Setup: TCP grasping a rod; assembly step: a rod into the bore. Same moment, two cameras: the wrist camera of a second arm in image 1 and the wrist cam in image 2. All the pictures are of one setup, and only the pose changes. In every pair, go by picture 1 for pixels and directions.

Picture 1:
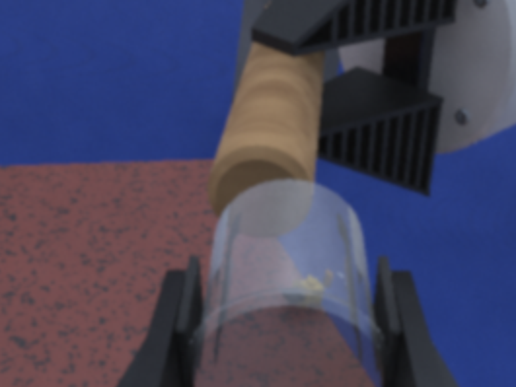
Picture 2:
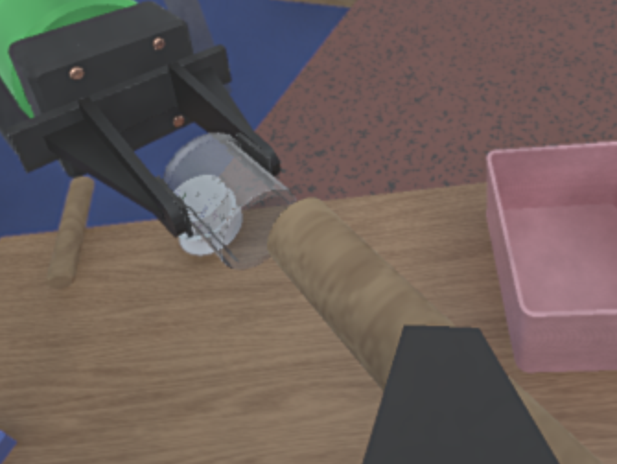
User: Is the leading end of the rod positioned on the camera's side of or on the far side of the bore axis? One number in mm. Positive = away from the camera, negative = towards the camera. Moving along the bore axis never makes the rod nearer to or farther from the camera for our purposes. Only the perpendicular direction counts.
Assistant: -4

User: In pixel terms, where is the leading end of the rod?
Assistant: [258, 199]

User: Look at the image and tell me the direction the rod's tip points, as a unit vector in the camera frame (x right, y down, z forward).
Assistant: [-0.08, 0.62, -0.78]

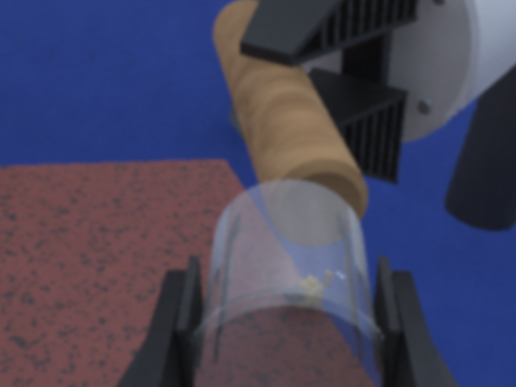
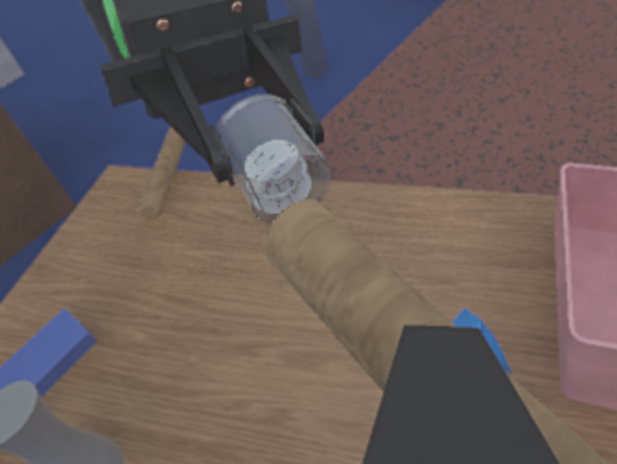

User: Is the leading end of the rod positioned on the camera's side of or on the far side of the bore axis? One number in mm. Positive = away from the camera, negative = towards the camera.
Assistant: 1

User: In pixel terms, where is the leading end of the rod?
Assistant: [321, 209]

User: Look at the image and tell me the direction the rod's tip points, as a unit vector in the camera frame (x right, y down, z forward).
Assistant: [0.18, 0.63, -0.76]

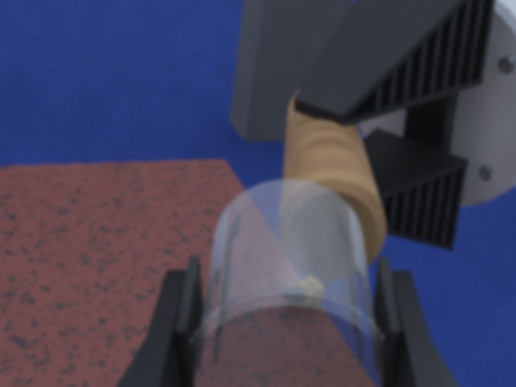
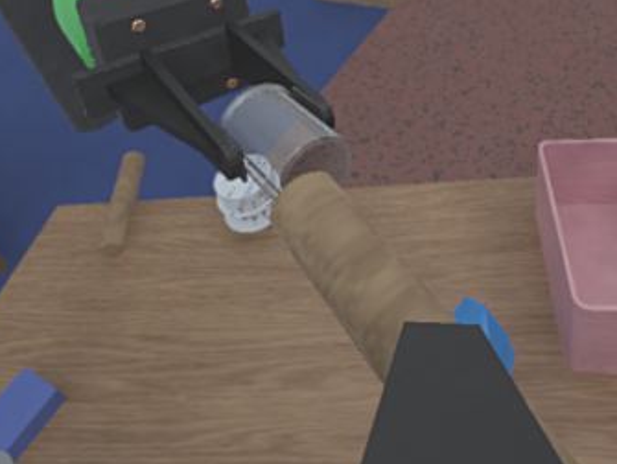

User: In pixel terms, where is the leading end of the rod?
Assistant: [332, 234]

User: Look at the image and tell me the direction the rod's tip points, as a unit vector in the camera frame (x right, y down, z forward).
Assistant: [-0.02, 0.46, -0.89]
